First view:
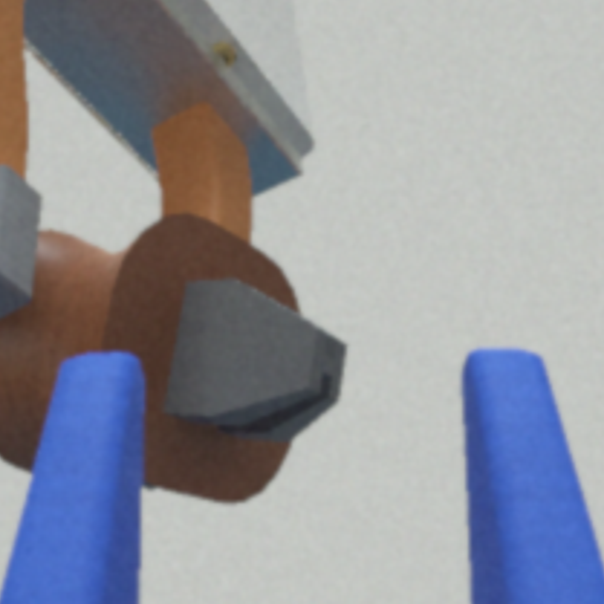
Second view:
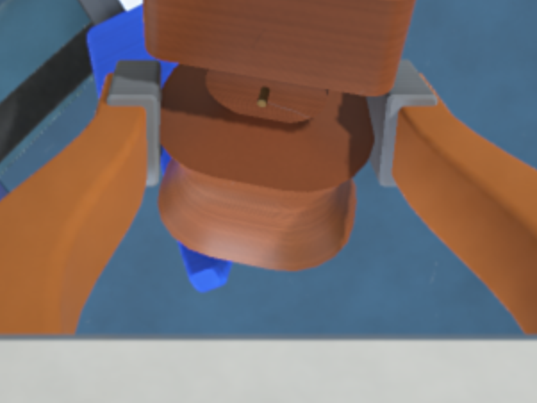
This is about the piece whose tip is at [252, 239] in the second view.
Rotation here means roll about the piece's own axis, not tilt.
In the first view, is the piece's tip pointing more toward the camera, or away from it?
Toward

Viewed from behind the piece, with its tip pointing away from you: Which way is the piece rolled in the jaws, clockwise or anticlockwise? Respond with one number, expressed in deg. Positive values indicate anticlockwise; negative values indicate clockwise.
-14.0
